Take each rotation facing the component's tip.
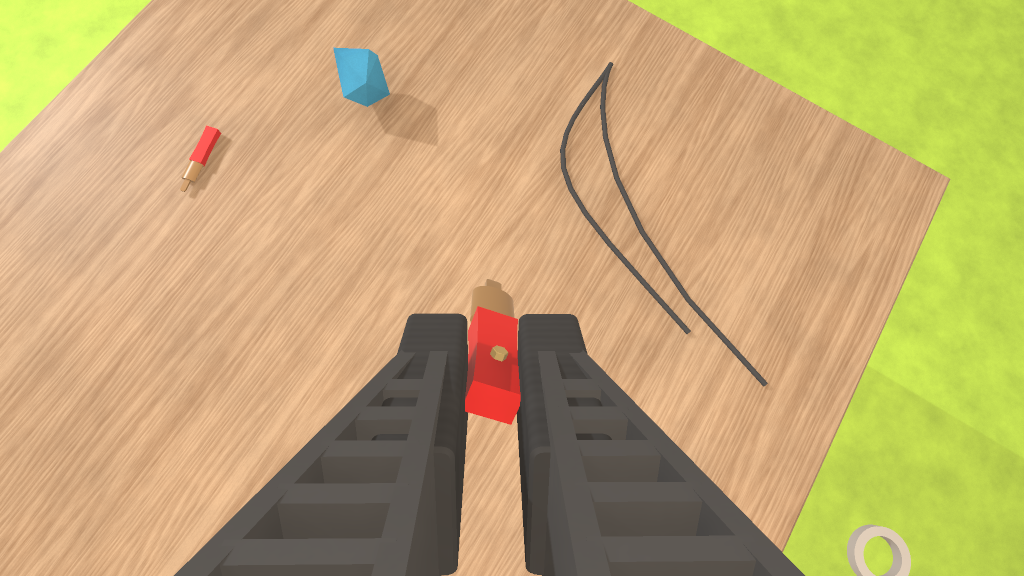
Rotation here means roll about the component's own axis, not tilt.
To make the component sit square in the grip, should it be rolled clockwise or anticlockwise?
clockwise
